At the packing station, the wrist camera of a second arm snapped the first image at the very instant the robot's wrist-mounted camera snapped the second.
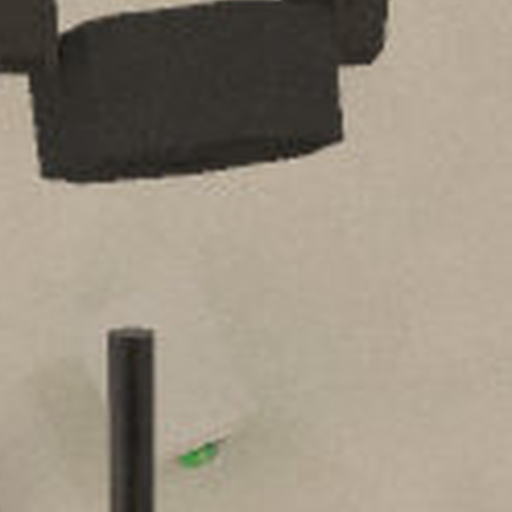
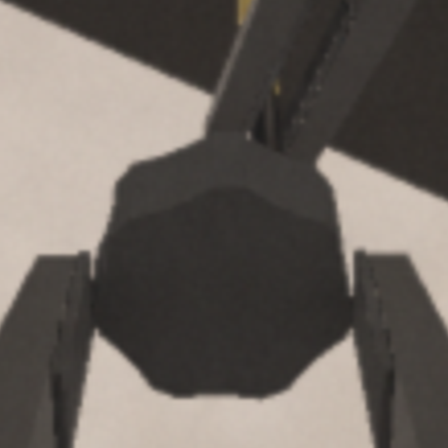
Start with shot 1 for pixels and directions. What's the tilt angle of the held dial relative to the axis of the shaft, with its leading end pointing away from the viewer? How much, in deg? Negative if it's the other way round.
-11
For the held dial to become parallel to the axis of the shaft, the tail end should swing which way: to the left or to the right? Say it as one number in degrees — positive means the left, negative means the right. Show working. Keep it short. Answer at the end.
Leading end at (191, 162)
10 mm back along its center line: (181, 68)
If it were straight, that would be at (193, 67)
The difference has a component of 11.4 px to the left
At about 9.39 px/mm, that's 11.4 / 9.39 = 1.2 mm
Its tail end leans asin(1.2 / 10) = 7° that way, so its leading end points to the right
So: -7
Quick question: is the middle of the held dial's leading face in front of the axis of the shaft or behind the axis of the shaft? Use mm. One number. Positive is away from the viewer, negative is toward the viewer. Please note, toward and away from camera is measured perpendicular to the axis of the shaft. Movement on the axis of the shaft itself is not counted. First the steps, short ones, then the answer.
Shot 1: leading end at (191, 162), shaft at (131, 332)
Shot 2: leading end at (222, 240), shaft at (273, 195)
Let g be the gap along the axis, d the offset away from shot 1's camera, and s the offset to the right in shot 1
s ≈ 6.5 mm
In shot 1 it looks 18.6 mm out along the axis: 0.98 g + 0.22 d = 18.6
In shot 2 it looks 5.1 mm out along the axis: 0.31 g + 0.79 d - 0.52 s = 5.1
Solving: g = 18.2 mm, d = 3.6 mm
So: +3.6
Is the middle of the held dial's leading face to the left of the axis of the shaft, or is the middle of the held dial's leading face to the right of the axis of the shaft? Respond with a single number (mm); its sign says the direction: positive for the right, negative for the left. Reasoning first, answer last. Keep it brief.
Leading end at (191, 162), shaft at (131, 332)
Gap along the axis ≈ 18.3 mm
Pushed straight on, it lands at (189, 326)
Its miss has a component of 57.9 px to the right
Scale that way ≈ 8.94 px/mm
Offset = 57.9 / 8.94 = 6.5 mm
So: +6.5
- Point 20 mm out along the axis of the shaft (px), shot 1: (131, 149)
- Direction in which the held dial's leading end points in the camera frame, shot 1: [0.12, 0.98, 0.16]
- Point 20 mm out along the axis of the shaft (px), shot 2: (278, 243)
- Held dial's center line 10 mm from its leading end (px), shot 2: (223, 284)
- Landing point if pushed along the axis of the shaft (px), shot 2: (221, 197)
